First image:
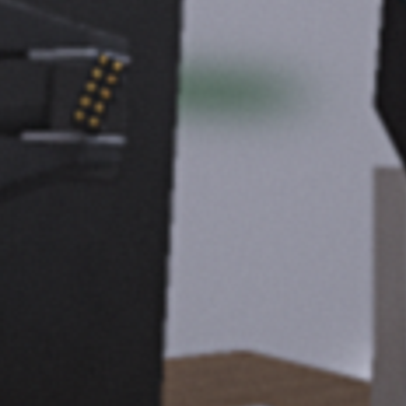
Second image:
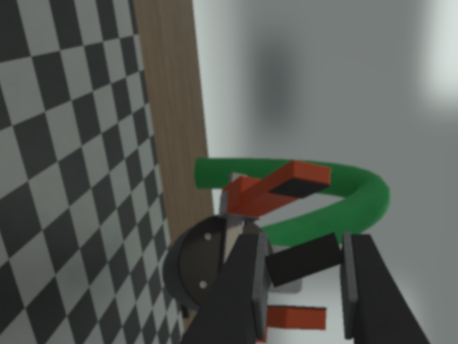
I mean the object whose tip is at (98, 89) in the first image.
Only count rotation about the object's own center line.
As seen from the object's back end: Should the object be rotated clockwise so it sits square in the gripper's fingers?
Yes
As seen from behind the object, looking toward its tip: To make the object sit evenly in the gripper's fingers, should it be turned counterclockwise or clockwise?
Clockwise
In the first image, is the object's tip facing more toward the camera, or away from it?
Toward
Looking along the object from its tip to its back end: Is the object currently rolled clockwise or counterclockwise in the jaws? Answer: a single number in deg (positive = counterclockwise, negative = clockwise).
-19
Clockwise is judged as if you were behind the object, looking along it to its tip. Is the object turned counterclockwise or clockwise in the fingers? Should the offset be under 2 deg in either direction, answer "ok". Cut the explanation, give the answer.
Counterclockwise
